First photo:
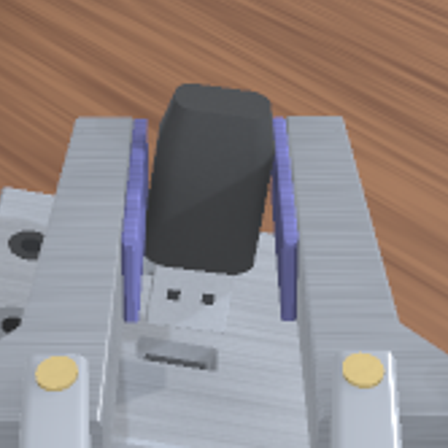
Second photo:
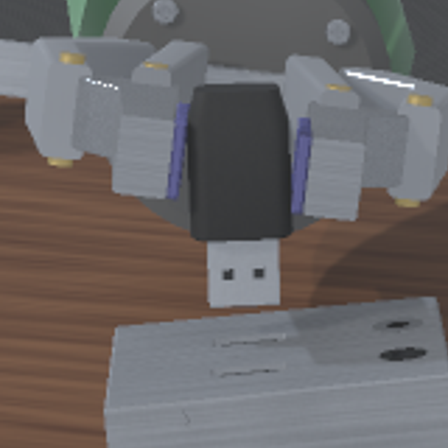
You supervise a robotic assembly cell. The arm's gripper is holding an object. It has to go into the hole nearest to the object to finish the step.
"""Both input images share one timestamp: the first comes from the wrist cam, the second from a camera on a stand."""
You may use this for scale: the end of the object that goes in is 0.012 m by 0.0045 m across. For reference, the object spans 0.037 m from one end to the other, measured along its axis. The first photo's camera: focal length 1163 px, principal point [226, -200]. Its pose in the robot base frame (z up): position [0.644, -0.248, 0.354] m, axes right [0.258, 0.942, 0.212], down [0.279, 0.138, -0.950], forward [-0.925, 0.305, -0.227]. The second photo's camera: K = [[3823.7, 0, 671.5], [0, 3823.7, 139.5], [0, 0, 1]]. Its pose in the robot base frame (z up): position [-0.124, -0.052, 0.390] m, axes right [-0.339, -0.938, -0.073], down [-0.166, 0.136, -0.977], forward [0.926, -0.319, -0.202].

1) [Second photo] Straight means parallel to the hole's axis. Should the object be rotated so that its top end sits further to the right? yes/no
no
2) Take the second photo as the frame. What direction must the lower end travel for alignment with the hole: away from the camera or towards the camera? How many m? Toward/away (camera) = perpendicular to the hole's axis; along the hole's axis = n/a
0.000 m
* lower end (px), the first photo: [185, 319]
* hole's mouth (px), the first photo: [177, 353]
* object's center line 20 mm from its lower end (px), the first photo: [205, 205]
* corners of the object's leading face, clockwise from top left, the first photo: [147, 305], [223, 314], [224, 334], [146, 324]
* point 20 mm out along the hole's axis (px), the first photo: [203, 242]
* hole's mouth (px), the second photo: [248, 339]
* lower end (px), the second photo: [245, 303]
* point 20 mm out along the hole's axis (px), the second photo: [237, 225]
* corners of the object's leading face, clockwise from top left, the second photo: [209, 302], [280, 299], [280, 305], [209, 308]
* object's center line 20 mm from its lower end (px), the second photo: [240, 188]
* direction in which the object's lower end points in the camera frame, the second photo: [0.02, 0.98, 0.20]
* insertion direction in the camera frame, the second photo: [0.07, 0.98, 0.20]
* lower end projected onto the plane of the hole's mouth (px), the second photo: [248, 339]
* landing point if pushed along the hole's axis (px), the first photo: [177, 353]
